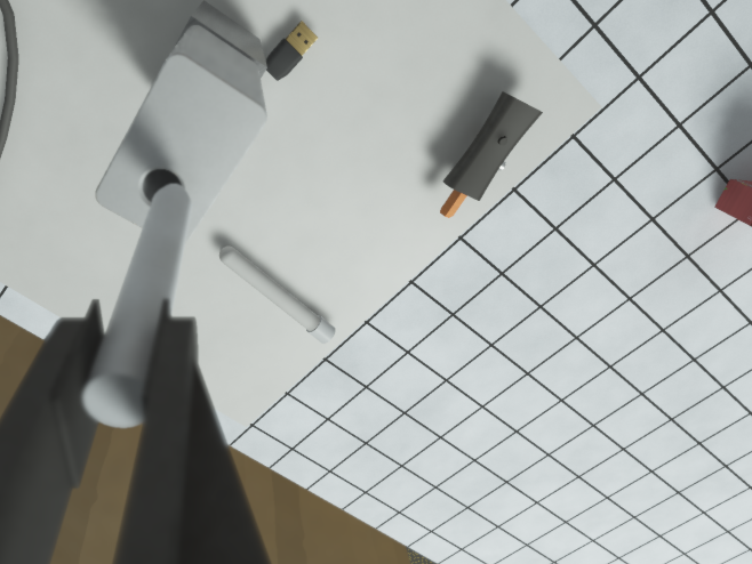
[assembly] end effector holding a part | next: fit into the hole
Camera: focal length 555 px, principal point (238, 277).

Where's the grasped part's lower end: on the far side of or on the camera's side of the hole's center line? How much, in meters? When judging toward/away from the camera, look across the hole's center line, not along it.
0.0015 m to the camera's side

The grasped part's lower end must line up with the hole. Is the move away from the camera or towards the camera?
away

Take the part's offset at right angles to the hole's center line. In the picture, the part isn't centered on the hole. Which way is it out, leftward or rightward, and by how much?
Rightward, 4.2 mm

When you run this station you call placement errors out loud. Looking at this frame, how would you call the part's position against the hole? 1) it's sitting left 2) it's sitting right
2
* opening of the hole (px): (161, 189)
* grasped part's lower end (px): (174, 196)
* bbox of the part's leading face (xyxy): [161, 183, 187, 208]
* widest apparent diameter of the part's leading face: 27 px
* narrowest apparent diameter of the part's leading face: 24 px
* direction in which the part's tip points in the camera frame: [0.00, -0.50, 0.87]
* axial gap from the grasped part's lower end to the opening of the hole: 0.0059 m
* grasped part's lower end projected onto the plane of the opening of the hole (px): (176, 188)
